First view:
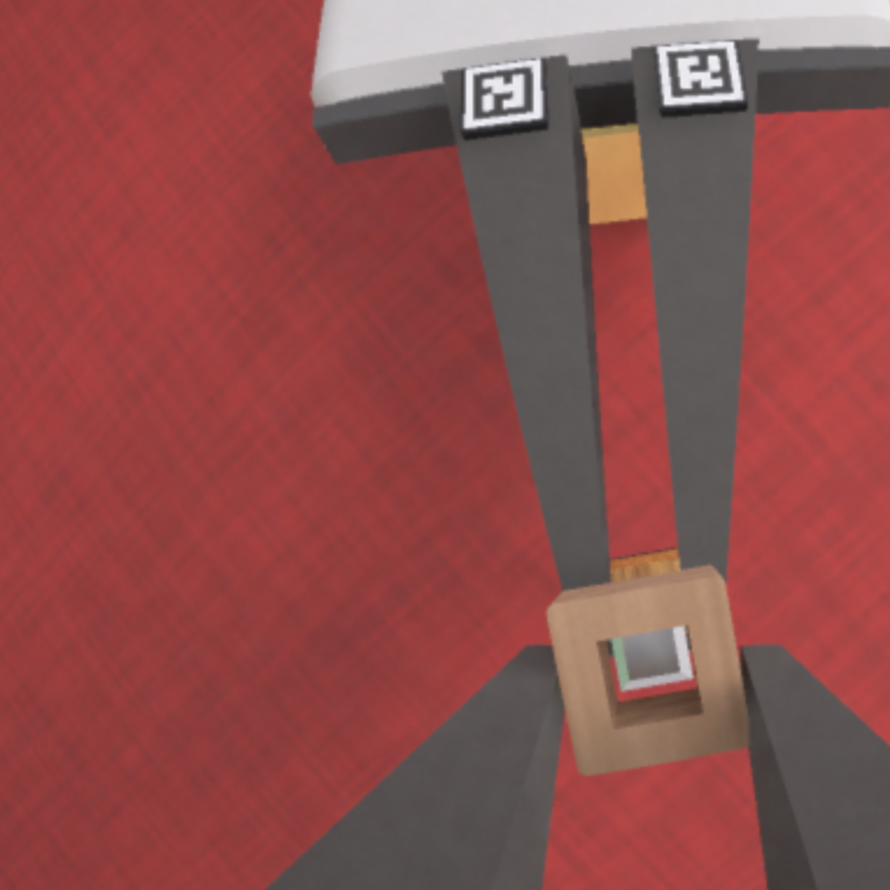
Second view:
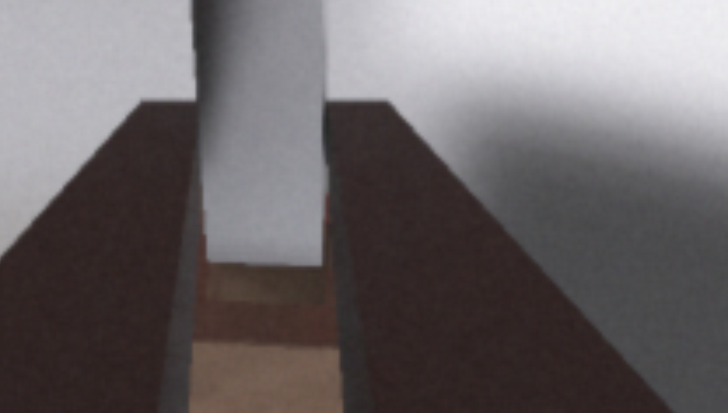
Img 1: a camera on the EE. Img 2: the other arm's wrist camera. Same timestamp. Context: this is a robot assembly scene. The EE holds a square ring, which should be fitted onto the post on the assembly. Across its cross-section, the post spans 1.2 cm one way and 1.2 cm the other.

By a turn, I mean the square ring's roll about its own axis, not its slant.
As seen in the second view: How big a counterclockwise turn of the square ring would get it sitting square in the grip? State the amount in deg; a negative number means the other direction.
10
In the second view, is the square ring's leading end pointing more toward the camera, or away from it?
toward
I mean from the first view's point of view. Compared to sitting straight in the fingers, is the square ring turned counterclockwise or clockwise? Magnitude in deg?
counterclockwise, 10°
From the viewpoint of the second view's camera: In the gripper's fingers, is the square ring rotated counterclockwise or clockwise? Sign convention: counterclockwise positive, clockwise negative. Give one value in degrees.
-10
